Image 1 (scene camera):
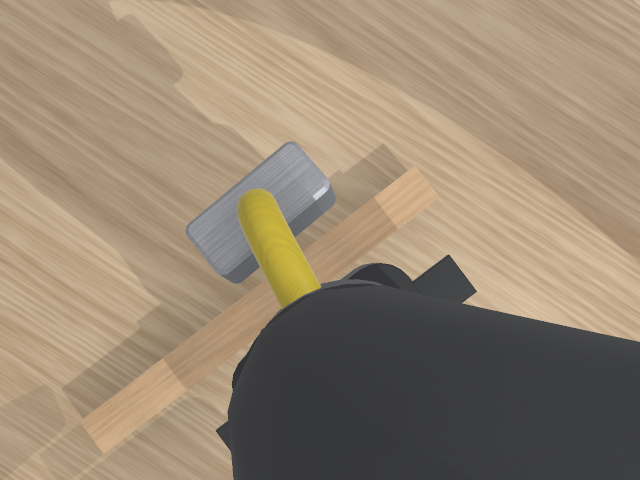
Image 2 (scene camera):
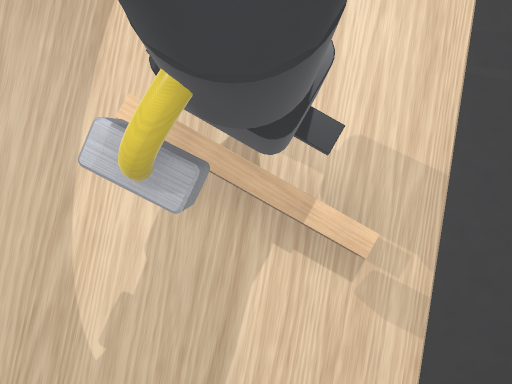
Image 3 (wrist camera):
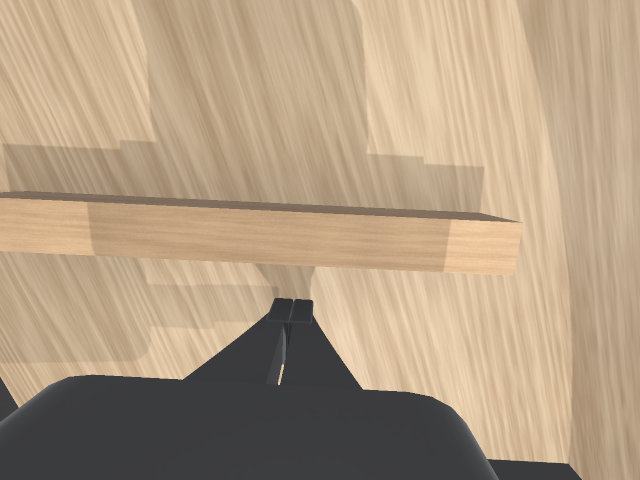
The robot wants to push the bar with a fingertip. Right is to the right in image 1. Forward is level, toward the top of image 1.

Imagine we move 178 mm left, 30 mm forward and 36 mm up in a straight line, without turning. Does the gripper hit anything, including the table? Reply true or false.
true
